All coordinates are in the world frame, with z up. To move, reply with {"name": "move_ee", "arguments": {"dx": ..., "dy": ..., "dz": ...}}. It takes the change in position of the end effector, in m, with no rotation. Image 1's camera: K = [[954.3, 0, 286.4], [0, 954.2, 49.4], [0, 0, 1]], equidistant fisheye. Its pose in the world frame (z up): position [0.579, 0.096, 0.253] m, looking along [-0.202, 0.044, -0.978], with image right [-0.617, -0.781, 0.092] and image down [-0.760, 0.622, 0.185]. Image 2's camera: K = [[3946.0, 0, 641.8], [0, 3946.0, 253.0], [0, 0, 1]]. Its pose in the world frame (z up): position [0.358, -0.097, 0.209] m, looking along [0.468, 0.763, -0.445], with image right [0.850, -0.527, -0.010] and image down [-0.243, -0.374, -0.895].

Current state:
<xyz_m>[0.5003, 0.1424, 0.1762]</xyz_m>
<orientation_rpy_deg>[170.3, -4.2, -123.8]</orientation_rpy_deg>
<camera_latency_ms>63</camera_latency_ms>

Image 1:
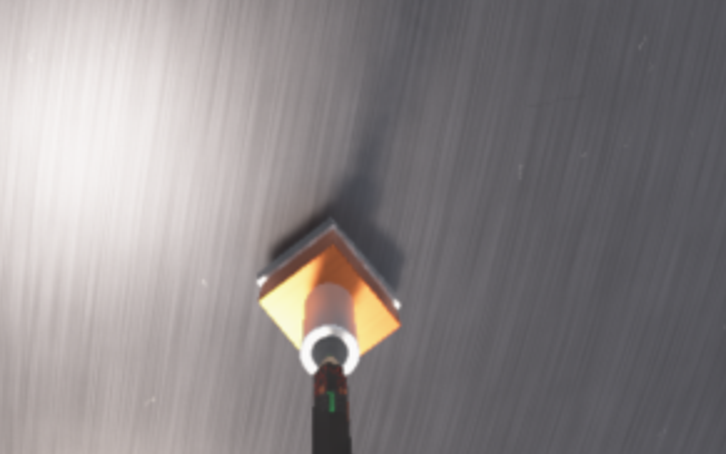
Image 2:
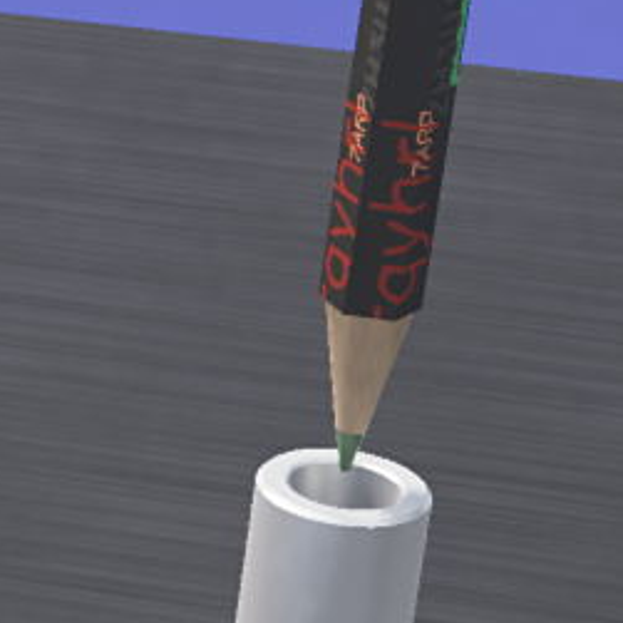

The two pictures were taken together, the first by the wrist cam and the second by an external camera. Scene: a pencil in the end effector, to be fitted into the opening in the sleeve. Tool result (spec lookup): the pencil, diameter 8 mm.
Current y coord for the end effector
0.1424 m
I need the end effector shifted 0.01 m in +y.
{"name": "move_ee", "arguments": {"dx": 0.0000, "dy": 0.0100, "dz": 0.0000}}
